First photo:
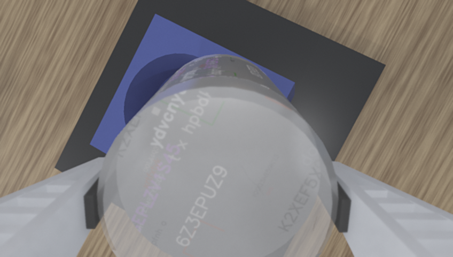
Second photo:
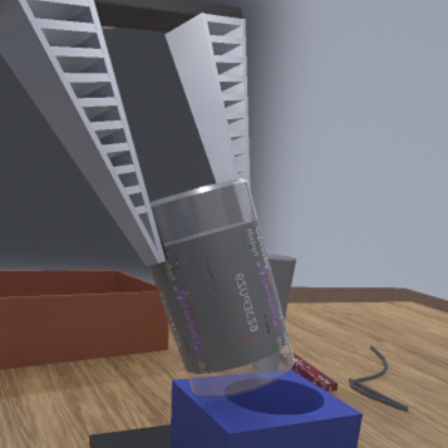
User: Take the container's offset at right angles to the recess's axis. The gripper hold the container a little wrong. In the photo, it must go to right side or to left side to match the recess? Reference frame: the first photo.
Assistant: Left side

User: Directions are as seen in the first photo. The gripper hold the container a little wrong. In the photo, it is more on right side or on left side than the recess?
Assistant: Right side

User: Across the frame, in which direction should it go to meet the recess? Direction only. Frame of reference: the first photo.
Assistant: left

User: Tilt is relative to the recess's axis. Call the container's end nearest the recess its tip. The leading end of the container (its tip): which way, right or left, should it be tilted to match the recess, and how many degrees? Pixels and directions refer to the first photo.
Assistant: Right, 10°

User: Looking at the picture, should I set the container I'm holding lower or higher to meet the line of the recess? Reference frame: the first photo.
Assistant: higher

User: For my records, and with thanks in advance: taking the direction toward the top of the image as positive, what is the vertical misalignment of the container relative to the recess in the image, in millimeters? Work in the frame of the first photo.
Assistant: -4.6 mm

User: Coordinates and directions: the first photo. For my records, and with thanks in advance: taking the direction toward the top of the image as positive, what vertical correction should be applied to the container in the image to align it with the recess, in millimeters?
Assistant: +4.6 mm

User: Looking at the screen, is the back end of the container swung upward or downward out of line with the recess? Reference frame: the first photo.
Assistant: downward

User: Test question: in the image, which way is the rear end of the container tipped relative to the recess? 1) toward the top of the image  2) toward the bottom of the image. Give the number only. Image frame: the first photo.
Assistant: 2
